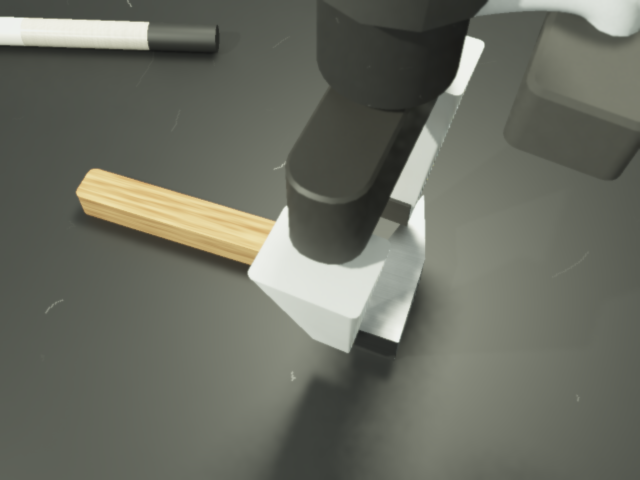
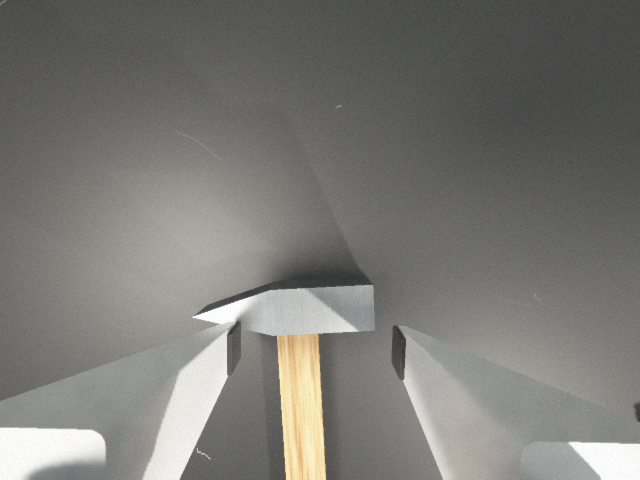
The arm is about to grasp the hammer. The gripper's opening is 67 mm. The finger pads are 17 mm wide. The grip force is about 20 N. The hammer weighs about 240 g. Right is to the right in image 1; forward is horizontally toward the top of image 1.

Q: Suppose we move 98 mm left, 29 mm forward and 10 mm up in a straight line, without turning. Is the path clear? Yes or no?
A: Yes
